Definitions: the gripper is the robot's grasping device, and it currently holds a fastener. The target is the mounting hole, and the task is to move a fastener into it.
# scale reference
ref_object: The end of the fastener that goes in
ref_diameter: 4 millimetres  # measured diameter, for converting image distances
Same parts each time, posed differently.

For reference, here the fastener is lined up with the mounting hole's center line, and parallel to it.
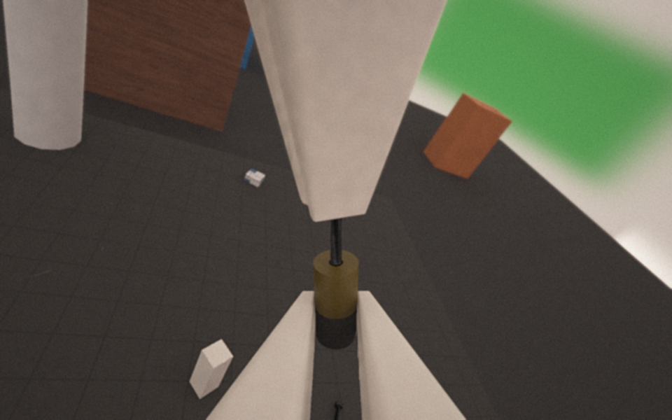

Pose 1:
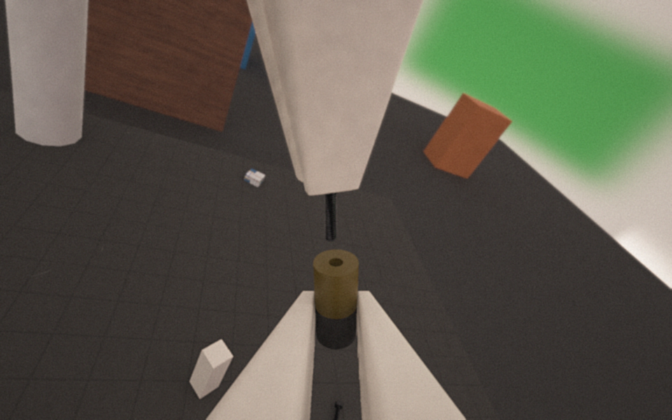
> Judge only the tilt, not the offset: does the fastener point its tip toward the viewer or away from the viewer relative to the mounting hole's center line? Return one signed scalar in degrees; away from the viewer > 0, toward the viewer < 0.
0

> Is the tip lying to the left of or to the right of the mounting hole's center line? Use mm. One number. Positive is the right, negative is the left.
-1.7
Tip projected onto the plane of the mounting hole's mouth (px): (330, 251)

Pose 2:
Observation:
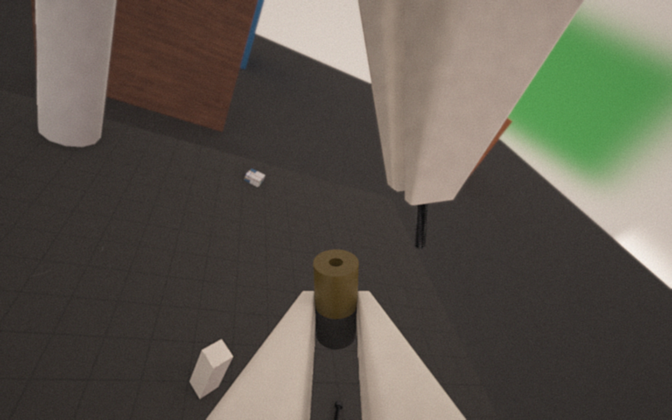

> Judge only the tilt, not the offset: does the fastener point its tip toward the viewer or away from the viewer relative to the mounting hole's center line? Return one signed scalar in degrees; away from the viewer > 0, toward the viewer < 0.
-2

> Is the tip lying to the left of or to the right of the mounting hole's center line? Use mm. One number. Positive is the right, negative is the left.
28.4
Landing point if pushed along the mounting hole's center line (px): (419, 247)

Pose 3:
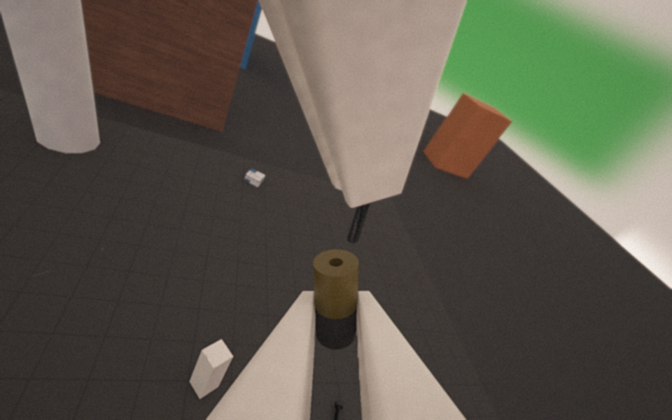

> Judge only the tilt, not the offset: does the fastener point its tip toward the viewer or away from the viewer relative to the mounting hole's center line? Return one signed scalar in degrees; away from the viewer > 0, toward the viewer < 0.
7

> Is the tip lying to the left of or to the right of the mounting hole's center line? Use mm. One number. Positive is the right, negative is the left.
5.3
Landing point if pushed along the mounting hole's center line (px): (351, 255)

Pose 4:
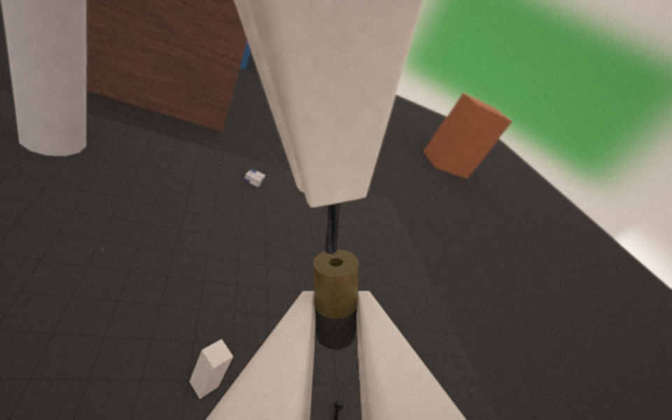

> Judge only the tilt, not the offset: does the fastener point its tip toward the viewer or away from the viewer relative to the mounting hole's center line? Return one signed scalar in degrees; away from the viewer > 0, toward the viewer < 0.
1

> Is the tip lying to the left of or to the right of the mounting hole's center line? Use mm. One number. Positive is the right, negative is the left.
-1.6
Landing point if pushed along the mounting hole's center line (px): (331, 267)

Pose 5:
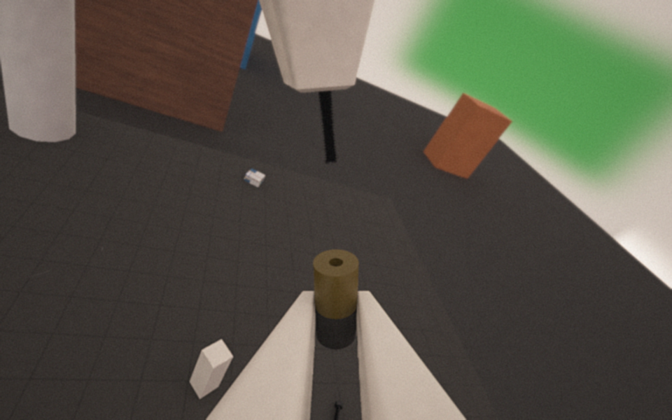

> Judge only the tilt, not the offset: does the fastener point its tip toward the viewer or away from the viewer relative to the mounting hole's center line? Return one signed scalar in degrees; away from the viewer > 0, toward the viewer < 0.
-14

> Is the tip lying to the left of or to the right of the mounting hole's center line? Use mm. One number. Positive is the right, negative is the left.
-1.3
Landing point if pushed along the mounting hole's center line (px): (332, 263)

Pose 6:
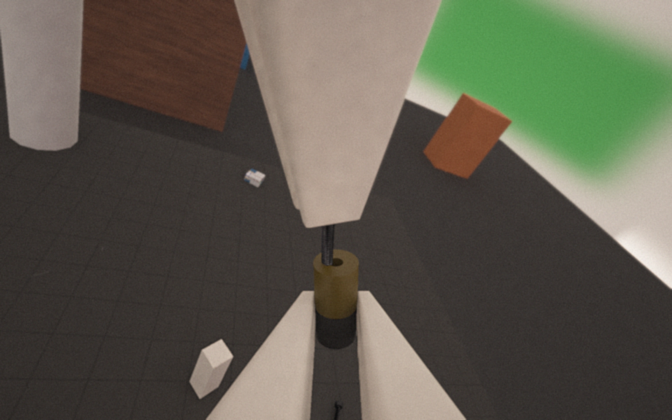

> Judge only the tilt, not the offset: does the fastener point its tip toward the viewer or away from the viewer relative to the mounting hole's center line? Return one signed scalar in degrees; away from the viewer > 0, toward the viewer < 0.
7

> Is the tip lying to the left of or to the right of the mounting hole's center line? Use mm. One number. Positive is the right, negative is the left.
-3.0
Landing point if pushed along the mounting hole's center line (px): (327, 262)

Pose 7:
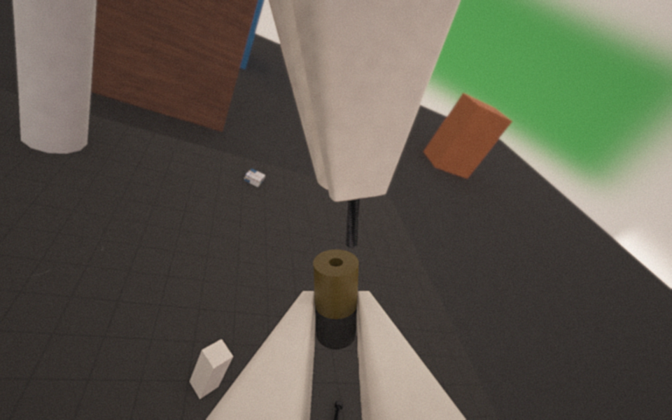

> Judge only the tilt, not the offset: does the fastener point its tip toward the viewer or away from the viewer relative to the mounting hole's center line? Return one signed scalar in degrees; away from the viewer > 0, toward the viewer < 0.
2

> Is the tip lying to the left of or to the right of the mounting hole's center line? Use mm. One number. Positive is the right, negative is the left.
5.1
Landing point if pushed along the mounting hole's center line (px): (351, 259)
